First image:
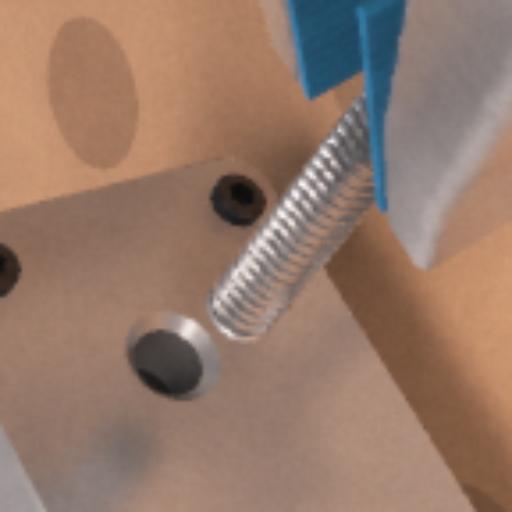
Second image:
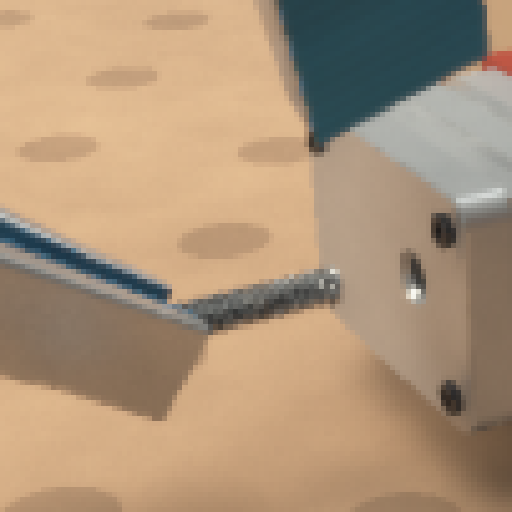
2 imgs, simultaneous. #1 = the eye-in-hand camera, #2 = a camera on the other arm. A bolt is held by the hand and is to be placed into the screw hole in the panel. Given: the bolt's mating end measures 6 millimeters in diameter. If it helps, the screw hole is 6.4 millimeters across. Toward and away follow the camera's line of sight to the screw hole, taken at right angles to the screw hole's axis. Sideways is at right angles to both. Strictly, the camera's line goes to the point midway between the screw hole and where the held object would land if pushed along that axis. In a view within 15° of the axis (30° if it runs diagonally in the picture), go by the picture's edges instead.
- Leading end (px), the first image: (238, 312)
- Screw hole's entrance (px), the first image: (173, 355)
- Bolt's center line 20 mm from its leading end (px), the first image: (353, 167)
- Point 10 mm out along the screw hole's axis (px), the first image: (221, 292)
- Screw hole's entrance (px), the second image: (413, 277)
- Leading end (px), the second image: (335, 284)
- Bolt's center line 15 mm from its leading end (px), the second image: (239, 307)
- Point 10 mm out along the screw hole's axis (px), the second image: (352, 292)
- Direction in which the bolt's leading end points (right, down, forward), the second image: [0.85, -0.24, 0.47]
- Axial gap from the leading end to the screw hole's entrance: 11.5 mm
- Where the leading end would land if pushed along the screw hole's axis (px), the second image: (405, 266)
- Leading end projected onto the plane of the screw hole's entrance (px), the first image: (181, 383)
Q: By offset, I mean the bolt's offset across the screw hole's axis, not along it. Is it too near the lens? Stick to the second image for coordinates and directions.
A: No
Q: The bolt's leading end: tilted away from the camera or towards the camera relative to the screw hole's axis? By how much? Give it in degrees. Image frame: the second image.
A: 0.0 deg
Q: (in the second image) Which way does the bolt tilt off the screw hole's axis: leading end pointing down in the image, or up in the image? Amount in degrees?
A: 0.0 deg
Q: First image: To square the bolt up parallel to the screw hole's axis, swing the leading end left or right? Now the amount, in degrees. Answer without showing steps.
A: 0.0 deg
